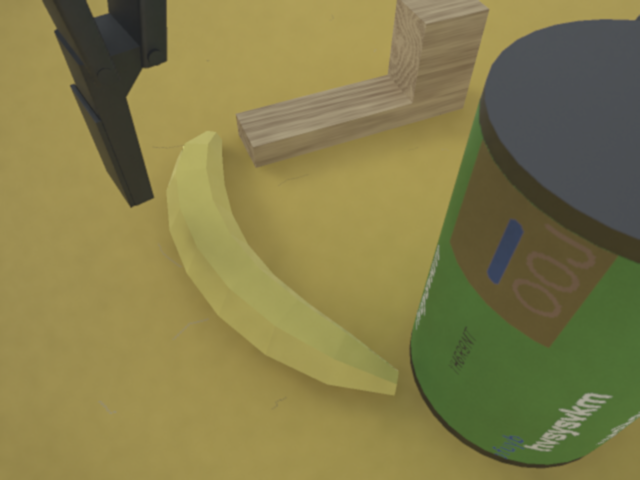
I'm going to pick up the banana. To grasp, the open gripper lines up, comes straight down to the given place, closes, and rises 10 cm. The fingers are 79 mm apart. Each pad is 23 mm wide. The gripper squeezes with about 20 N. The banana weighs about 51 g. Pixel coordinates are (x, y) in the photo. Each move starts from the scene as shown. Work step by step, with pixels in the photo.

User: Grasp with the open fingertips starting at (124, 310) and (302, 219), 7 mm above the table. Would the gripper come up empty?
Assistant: Way in: clear.
The fingers overlap it by 16 mm from their tips.
Width at the pads: 27 mm
Once gripped, the pads press on it head-on.
Weight: about 51 g
Center of mass: (235, 252), 7 mm horizontally from the middle of where it's gripped
The pads can hold that.
Answer: No

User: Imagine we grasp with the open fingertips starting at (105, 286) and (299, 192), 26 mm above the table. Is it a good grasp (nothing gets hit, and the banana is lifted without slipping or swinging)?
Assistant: Way in: clear.
Between the pads: nothing. They close 3 mm short of it.
Answer: No.

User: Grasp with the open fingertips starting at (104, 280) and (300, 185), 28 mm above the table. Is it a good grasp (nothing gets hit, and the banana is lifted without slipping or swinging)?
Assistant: Way in: clear.
Between the pads: nothing. They close 6 mm short of it.
Answer: No.

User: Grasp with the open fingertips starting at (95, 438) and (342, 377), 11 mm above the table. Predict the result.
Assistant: Way in: a finger hits the can at (500, 140).
Answer: A finger hits the can on the way in.
